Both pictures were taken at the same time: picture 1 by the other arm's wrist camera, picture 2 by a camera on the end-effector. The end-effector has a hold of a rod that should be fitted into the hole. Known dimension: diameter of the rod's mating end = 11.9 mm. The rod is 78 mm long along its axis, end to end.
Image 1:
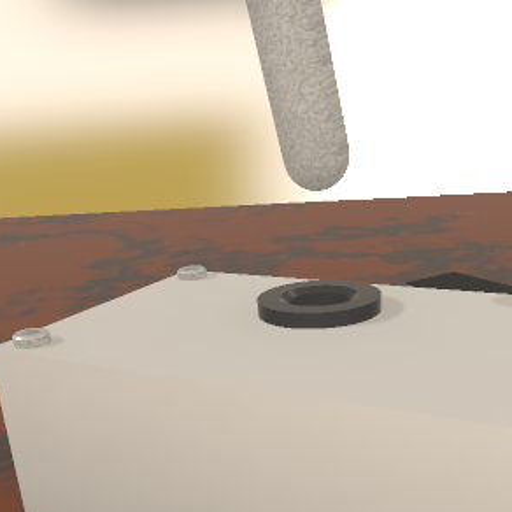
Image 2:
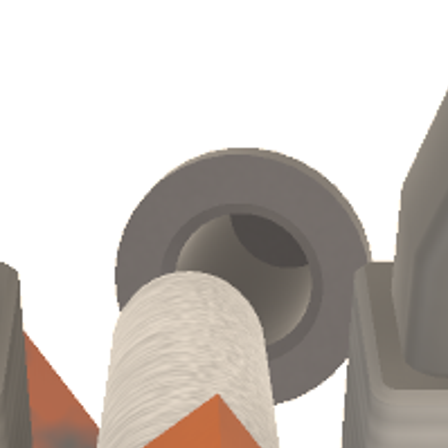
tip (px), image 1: (323, 188)
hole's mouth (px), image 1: (318, 295)
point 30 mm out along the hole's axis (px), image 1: (311, 128)
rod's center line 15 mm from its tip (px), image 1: (304, 101)
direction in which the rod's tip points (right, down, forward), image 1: [0.23, 0.84, 0.49]
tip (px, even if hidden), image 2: (188, 328)
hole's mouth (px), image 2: (240, 285)
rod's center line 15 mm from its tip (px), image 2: (188, 386)
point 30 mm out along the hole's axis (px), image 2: (174, 392)
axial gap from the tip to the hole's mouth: 19.8 mm
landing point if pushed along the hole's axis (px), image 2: (230, 264)
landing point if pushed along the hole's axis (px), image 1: (328, 296)
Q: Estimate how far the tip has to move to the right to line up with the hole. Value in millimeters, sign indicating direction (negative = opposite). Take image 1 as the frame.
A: -1.7
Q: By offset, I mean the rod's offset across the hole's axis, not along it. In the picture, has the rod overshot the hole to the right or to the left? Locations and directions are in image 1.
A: It has overshot to the right.
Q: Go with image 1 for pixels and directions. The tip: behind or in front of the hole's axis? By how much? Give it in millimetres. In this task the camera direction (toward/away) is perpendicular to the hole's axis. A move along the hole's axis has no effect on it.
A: in front, 1.3 mm
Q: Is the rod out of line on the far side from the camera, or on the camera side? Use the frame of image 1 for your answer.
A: On the camera side, 1.3 mm.
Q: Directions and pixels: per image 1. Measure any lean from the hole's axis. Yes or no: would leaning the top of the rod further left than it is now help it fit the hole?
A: no
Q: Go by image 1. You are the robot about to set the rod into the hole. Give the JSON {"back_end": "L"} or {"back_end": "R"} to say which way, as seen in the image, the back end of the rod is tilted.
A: {"back_end": "L"}
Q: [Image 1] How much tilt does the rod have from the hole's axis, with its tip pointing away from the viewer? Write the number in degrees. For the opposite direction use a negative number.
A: 6
